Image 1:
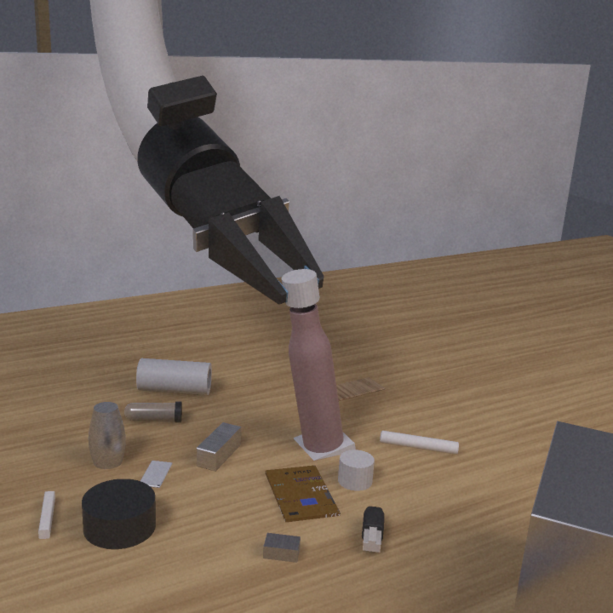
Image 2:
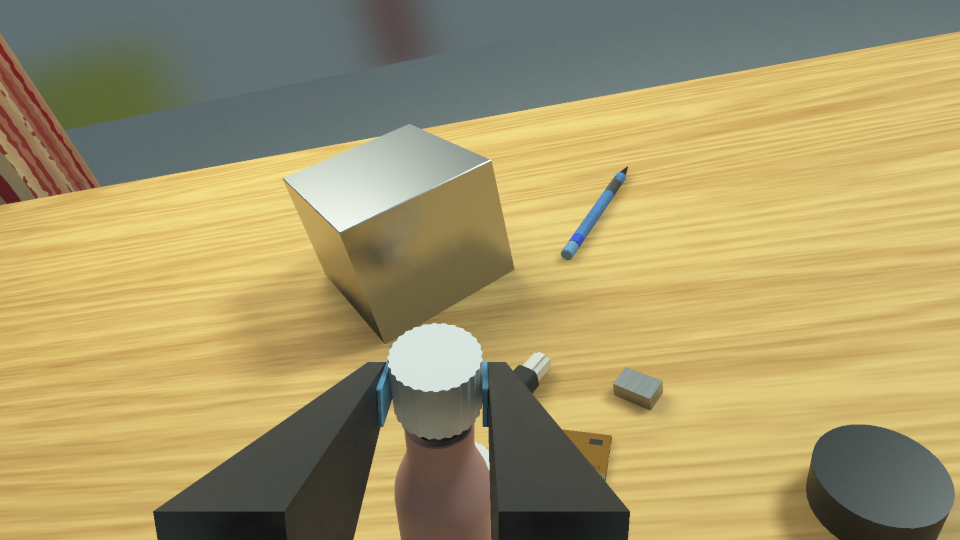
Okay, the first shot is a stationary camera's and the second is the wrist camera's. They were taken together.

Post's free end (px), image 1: (303, 307)
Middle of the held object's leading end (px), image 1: (302, 300)
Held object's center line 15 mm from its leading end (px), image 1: (299, 282)
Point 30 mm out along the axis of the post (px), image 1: (297, 271)
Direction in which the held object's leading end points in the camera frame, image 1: [0.14, 0.89, 0.43]
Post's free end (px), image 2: (438, 417)
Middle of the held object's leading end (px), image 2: (438, 402)
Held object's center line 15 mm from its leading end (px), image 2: (436, 367)
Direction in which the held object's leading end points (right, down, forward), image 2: [0.00, 0.80, 0.60]
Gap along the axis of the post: 7 mm
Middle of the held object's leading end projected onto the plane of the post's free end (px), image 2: (439, 416)
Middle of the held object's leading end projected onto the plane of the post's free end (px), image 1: (303, 307)
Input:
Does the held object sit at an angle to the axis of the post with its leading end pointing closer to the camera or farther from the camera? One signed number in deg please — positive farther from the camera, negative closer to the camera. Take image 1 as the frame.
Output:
0
